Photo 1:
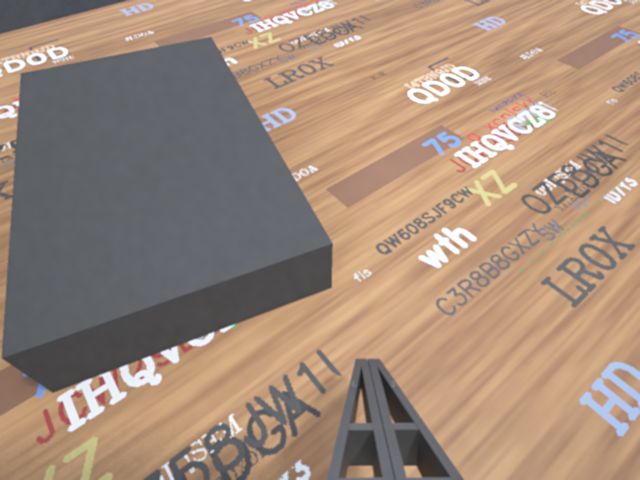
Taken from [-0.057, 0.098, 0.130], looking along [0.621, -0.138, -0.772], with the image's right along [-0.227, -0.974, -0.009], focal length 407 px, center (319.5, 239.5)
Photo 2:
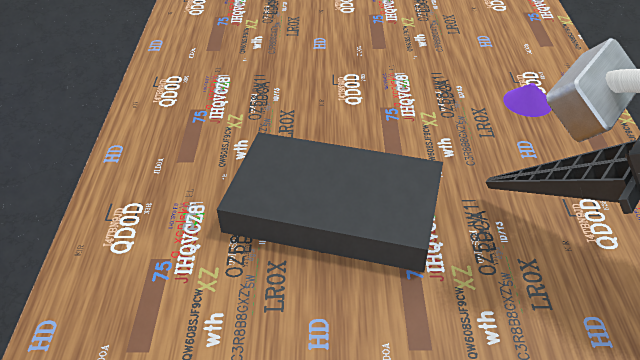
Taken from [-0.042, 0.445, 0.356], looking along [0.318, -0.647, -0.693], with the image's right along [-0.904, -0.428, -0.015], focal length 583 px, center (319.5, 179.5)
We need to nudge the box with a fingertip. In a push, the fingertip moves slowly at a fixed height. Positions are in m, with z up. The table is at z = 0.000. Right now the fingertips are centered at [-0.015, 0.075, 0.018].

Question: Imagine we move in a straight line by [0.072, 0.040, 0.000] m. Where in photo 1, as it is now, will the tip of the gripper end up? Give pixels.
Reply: [209, 212]

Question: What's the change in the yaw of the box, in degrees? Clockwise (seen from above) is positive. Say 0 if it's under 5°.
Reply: 0
